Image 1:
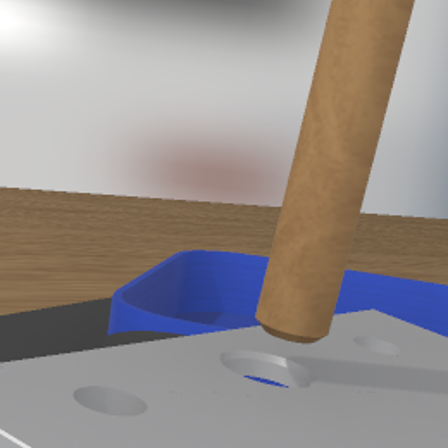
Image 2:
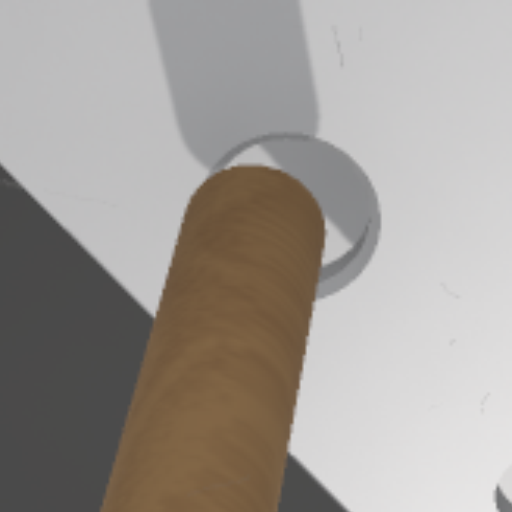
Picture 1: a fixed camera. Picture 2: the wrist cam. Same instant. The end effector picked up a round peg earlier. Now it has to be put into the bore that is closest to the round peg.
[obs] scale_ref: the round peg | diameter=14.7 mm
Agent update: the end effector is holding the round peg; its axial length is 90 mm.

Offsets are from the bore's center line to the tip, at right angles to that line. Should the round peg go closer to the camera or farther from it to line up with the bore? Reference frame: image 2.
Farther
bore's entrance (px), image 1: (268, 368)
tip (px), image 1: (289, 333)
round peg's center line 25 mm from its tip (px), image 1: (320, 210)
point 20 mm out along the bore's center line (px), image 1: (292, 269)
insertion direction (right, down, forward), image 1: [-0.22, 0.95, 0.21]
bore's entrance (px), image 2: (288, 220)
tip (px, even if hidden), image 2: (256, 222)
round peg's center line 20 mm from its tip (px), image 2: (233, 322)
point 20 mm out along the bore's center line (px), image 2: (267, 317)
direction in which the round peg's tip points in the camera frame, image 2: [0.15, -0.66, 0.73]
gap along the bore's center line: 6.8 mm
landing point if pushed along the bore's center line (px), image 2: (263, 191)
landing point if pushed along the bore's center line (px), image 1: (281, 366)
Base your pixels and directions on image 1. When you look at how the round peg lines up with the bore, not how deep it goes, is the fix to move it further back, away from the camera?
No
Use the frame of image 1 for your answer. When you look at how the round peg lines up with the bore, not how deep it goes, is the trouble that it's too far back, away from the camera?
Yes
